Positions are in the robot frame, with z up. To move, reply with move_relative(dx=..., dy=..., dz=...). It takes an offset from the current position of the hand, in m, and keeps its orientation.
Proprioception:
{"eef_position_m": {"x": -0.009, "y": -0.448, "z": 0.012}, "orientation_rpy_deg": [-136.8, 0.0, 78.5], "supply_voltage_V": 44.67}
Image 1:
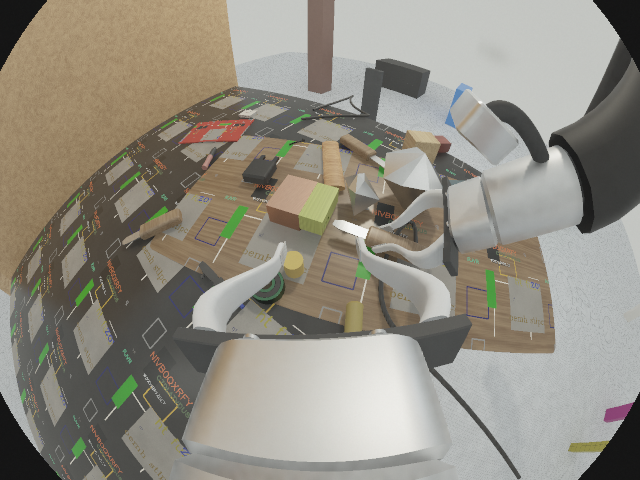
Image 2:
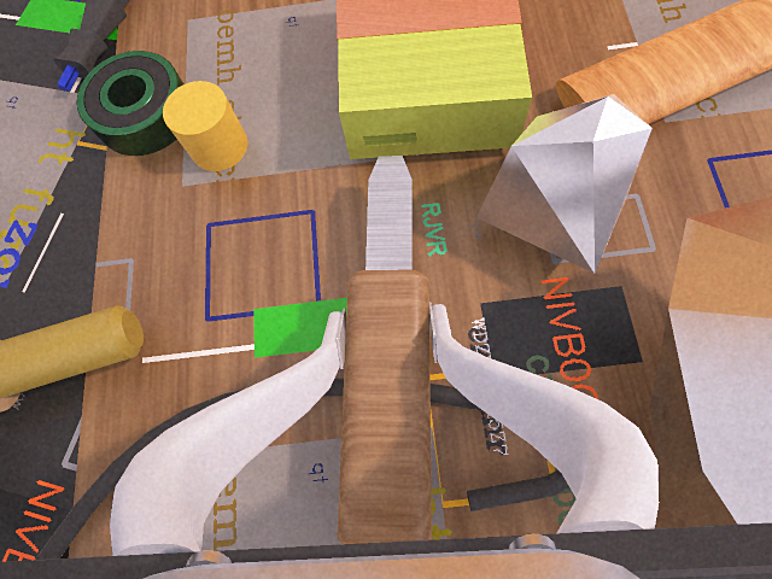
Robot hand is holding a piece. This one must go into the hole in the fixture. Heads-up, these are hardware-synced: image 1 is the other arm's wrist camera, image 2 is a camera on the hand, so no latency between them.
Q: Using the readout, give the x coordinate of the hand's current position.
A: -0.009

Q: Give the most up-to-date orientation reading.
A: [-136.8, 0.0, 78.5]
